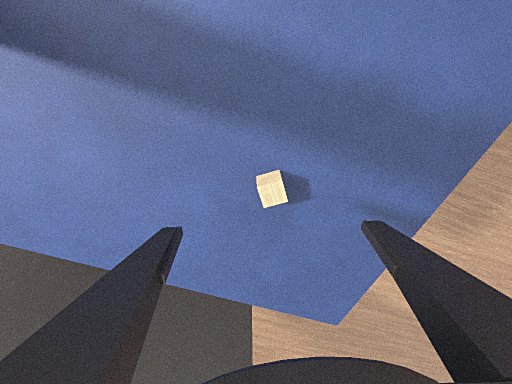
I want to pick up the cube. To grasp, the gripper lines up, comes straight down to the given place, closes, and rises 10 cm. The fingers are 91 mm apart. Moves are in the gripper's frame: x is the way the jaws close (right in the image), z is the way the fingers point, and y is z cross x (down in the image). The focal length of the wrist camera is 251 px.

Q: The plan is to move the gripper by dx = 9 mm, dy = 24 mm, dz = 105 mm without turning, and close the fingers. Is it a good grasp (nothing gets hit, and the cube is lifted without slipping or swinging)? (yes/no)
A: yes
